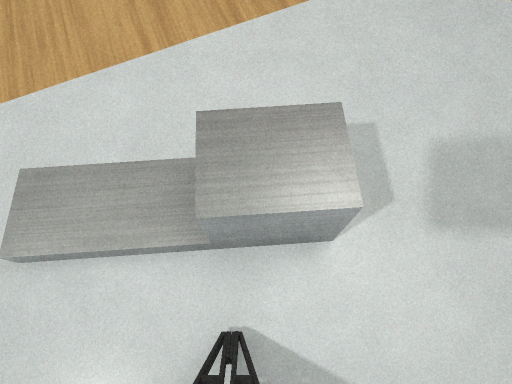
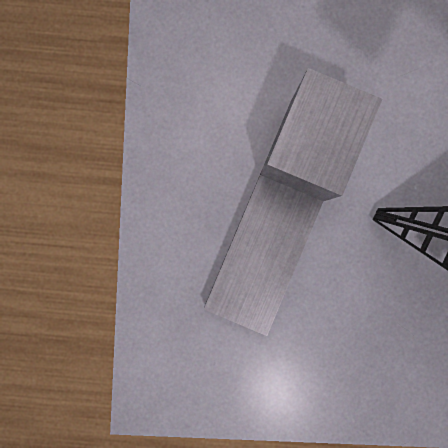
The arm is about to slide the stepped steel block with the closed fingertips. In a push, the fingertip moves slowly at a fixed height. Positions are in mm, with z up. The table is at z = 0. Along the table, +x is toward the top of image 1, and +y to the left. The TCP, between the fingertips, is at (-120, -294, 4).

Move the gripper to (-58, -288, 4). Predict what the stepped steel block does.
It slides along with almost no turn.
